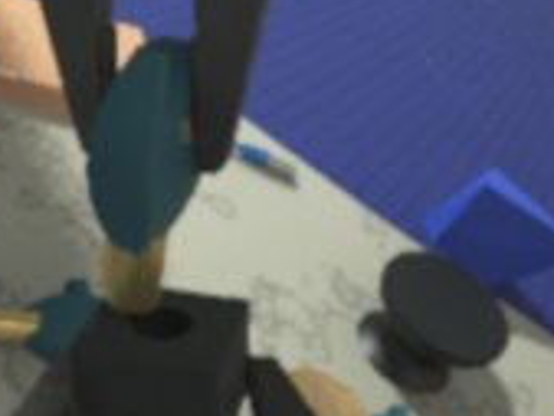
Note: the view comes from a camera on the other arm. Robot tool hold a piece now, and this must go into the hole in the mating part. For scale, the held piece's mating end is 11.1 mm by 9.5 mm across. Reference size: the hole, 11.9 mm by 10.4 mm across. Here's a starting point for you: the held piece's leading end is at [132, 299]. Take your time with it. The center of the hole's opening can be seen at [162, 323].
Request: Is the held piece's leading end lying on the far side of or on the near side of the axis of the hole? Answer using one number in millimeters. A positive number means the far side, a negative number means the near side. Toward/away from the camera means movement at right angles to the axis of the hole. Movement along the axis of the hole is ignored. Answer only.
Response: 5.8

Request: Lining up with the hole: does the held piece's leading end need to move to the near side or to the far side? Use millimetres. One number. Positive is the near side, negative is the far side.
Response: 5.8

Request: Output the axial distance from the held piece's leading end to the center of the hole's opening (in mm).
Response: 1.5 mm

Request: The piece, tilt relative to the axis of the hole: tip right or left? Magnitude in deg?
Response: left, 8°

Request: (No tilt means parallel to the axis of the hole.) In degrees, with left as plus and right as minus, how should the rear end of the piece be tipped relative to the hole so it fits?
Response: +8°

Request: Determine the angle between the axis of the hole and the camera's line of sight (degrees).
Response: 54°

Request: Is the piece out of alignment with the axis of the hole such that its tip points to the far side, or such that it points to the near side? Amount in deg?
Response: 0°

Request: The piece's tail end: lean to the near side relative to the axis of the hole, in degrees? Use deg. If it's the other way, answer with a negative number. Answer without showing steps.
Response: 0
